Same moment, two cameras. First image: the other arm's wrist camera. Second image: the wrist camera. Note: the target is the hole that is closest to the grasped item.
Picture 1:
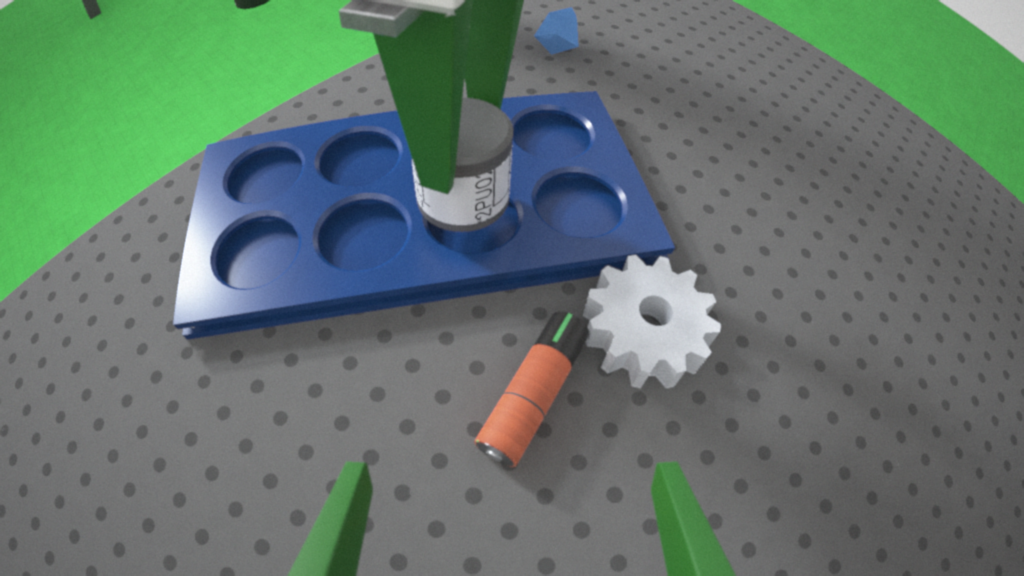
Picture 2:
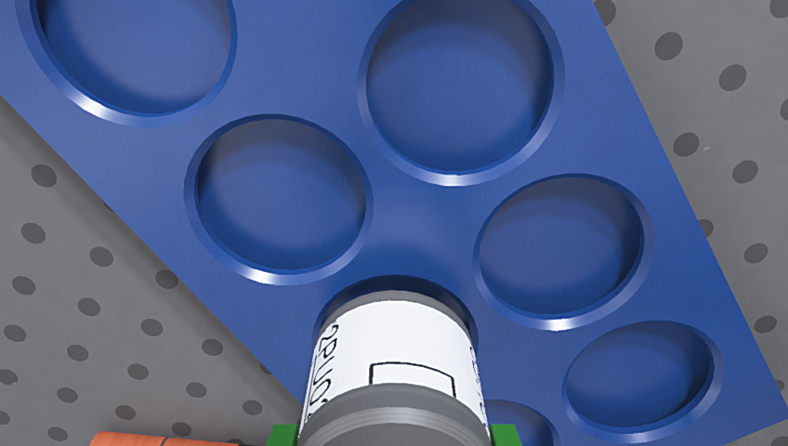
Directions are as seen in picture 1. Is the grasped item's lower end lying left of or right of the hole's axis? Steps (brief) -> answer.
Leading end at [463, 199], hole at [472, 213]
Gap along the axis ≈ 8.5 mm
Pushed straight in, it lands at [463, 211]
Its miss has a component of 9.2 px left
Scale that way ≈ 2.11 px/mm
Offset = 9.2 / 2.11 = 4.4 mm
Final answer: left
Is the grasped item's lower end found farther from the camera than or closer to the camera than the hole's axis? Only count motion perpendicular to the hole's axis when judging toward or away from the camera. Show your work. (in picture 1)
Picture 1: leading end at [463, 199], hole at [472, 213]
Picture 2: leading end at [393, 351], hole at [395, 345]
Let g be the gap along the axis, d the offset away from picture 1's camera, and s the offset to the right in picture 1
s ≈ -4.3 mm
In picture 1 it looks 6.8 mm out along the axis: 0.66 g + 0.75 d + 0.01 s = 6.8
In picture 2 it looks 1.7 mm out along the axis: 0.63 g - 0.33 d + 0.71 s = 1.7
Solving: g = 8.4 mm, d = 1.7 mm
Final answer: farther
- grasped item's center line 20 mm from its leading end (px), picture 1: [462, 168]
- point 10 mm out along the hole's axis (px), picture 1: [472, 199]
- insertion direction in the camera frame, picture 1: [-0.05, 0.55, 0.83]
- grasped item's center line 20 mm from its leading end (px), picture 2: [393, 406]
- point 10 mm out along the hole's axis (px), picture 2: [395, 369]
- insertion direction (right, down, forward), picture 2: [0.00, -0.46, 0.89]
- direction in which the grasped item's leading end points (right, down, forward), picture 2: [0.00, -0.46, 0.89]
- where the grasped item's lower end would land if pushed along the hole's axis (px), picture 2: [393, 332]
